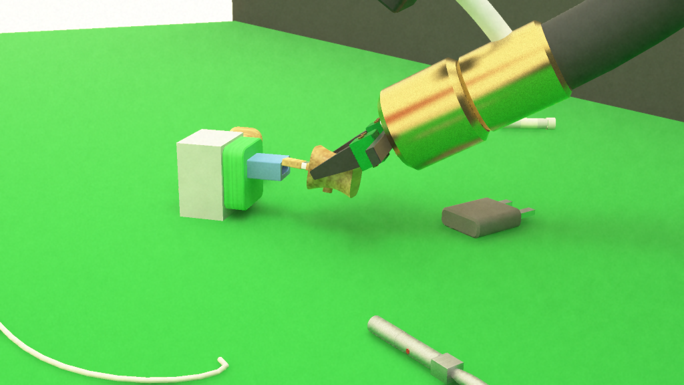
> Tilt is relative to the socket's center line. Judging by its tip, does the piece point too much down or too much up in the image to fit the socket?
up

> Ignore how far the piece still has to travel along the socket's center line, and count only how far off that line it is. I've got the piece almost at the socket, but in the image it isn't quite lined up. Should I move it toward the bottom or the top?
bottom

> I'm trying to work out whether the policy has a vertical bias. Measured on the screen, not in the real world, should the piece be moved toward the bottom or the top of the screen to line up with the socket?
Bottom
